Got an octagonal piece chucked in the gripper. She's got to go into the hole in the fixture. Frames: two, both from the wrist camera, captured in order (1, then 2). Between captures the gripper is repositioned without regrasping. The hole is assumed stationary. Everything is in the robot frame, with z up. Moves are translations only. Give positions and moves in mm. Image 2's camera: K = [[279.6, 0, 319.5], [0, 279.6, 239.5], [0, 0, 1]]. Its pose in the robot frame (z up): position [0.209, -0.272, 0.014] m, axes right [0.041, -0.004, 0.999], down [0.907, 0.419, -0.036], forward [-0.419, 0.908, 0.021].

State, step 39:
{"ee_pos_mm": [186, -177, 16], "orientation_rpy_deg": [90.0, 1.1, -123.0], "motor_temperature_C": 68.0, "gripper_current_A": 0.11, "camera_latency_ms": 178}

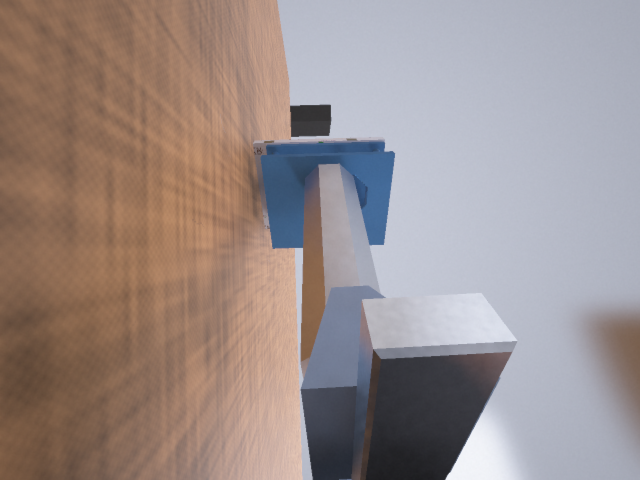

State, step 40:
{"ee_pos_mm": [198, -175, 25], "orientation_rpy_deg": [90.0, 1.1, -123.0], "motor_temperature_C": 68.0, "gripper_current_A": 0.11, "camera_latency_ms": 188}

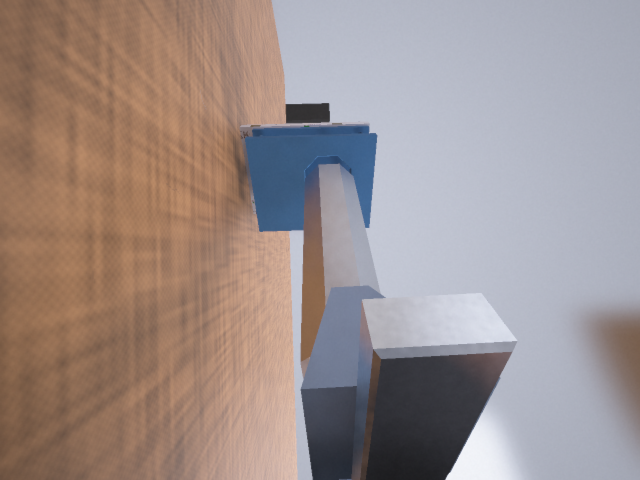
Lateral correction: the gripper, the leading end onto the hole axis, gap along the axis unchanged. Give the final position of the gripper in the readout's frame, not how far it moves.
[198, -175, 25]

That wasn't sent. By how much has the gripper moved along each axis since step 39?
[12, 2, 9]
